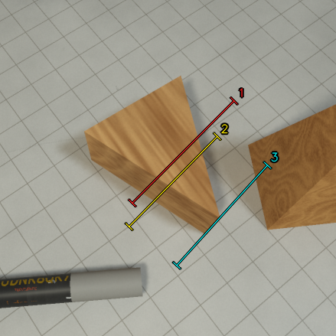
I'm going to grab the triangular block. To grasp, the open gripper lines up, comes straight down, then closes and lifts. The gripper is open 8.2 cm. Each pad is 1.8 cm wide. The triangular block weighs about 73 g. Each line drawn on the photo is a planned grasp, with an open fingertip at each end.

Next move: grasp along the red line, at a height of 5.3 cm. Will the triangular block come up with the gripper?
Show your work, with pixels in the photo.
Open fingertips: (132, 203) and (234, 100)
Way in: clear.
Between the pads: nothing. They close 0.9 cm short of it.
Answer: No.
